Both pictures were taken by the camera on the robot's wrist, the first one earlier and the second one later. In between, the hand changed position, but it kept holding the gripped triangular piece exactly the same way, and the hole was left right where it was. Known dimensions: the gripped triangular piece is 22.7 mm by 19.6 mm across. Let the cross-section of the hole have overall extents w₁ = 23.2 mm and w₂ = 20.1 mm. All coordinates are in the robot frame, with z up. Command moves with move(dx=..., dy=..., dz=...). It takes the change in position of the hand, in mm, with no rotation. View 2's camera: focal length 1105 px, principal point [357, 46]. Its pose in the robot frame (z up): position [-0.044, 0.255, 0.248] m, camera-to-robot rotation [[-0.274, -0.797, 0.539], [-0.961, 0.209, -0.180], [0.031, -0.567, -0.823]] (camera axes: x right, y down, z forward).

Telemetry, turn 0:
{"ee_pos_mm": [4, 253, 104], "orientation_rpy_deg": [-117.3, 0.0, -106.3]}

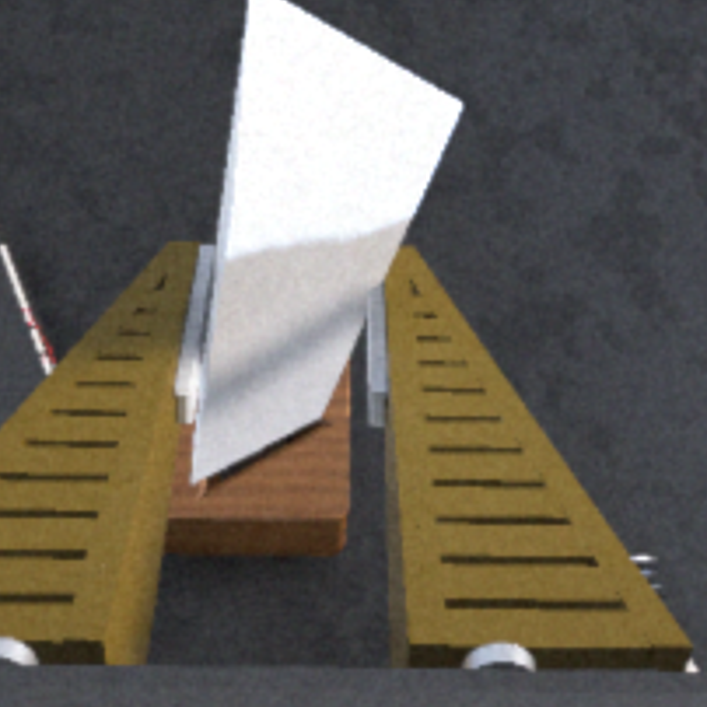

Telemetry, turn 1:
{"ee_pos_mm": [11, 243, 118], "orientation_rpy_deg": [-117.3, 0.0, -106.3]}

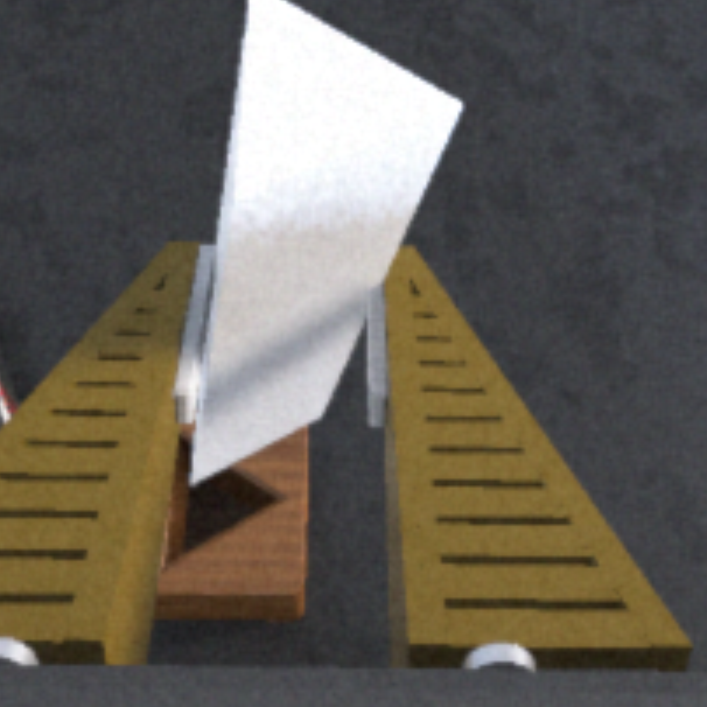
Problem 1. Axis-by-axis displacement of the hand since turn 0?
[7, -10, 14]
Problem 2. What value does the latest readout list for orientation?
[-117.3, 0.0, -106.3]
